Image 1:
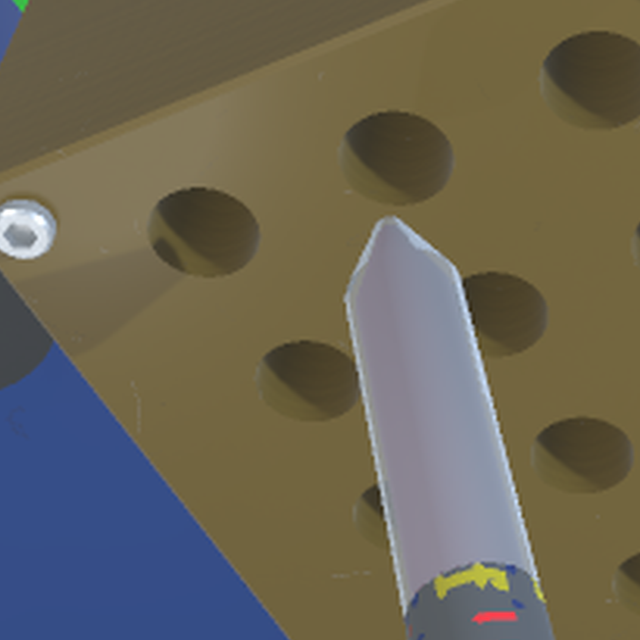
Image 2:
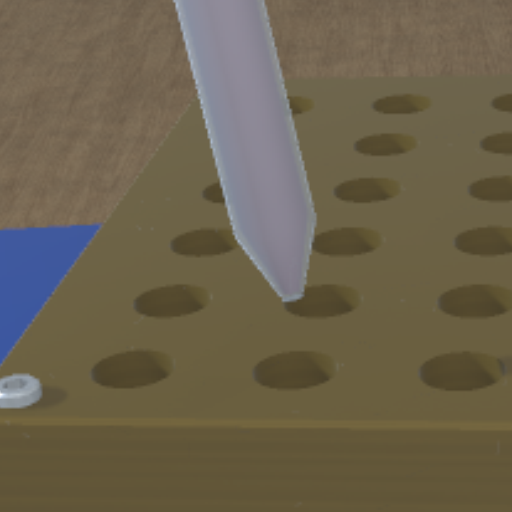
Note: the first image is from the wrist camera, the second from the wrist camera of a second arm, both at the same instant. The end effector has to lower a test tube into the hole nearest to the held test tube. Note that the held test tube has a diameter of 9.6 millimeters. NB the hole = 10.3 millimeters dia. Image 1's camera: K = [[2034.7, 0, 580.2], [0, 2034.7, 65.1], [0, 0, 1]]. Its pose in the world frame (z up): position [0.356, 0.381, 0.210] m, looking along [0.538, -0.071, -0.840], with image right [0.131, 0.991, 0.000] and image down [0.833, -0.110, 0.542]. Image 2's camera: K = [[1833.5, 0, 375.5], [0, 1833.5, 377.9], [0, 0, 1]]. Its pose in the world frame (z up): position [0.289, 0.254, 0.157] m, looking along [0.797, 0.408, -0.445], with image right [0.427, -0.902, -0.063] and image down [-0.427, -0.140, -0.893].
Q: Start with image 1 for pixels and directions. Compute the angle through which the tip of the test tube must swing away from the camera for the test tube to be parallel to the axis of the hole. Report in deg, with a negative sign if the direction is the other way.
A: 0
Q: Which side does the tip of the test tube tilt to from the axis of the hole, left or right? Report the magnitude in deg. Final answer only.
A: 13° left
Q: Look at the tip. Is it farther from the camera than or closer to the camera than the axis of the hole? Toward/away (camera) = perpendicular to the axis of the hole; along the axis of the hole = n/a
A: Farther
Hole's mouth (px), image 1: (396, 159)
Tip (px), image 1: (389, 227)
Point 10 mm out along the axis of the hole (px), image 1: (387, 227)
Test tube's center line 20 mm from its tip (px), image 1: (424, 389)
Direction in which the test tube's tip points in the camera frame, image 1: [-0.21, -0.56, 0.80]
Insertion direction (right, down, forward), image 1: [0.00, -0.54, 0.84]
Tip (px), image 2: (292, 298)
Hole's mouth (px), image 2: (295, 369)
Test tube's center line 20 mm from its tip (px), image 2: (251, 131)
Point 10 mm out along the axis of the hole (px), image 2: (288, 292)
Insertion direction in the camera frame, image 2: [0.06, 0.89, 0.44]
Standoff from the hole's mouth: 9.0 mm
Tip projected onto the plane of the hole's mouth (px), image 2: (299, 367)
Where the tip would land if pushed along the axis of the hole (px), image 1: (396, 166)
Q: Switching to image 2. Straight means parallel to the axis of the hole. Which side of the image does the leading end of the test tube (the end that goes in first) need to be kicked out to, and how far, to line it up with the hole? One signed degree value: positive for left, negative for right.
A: 8°
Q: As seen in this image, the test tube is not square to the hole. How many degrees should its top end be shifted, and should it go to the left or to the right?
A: 8 degrees, to the right
